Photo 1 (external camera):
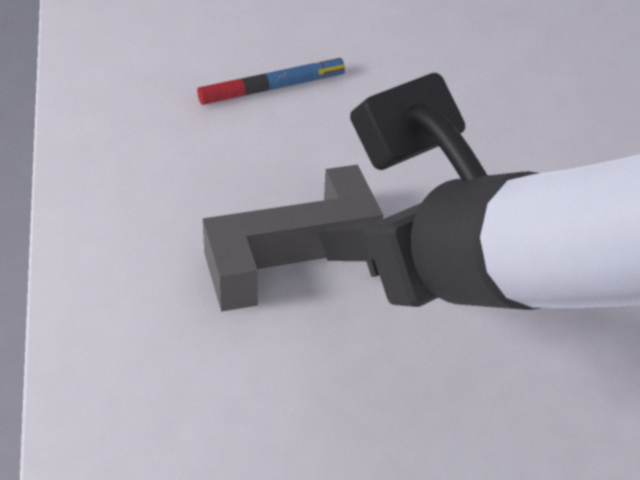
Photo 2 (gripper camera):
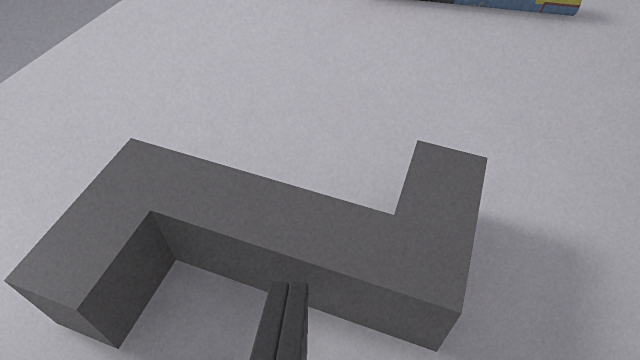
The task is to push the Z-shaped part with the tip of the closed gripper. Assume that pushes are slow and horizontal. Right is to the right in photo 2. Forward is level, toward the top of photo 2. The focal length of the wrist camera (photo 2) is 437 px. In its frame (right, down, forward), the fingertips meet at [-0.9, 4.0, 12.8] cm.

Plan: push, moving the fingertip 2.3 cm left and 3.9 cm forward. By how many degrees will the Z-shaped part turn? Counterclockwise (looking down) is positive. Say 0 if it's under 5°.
-8
